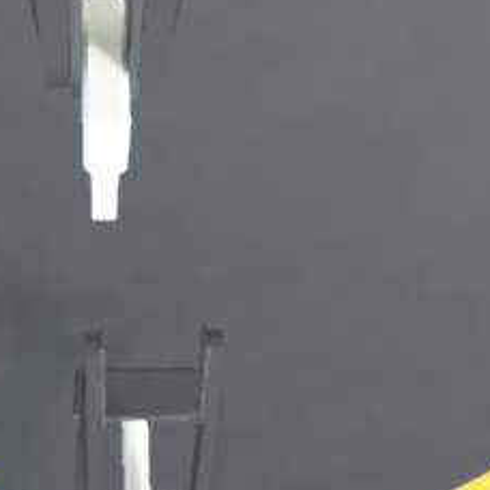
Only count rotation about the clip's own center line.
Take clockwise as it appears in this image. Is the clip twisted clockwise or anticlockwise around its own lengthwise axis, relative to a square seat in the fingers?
anticlockwise

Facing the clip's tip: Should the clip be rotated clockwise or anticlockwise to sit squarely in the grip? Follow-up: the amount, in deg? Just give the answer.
anticlockwise, 2 deg

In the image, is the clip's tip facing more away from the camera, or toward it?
away

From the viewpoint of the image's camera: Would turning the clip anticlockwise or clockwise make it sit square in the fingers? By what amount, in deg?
clockwise, 2 deg
